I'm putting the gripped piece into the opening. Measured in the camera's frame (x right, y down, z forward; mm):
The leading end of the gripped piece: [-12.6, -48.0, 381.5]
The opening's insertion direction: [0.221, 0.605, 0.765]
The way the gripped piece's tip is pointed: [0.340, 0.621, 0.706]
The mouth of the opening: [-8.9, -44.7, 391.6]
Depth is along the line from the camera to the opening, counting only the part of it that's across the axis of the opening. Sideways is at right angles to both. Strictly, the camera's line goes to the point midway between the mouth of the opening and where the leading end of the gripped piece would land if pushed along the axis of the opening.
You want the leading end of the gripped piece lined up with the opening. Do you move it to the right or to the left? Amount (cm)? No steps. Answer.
Right, 0.23 cm
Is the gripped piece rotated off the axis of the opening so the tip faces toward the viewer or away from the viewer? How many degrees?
Toward, 5°
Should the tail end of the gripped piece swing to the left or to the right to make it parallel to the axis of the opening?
Right
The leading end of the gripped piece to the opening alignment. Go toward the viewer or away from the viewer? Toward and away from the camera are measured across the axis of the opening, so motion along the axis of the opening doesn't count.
Away
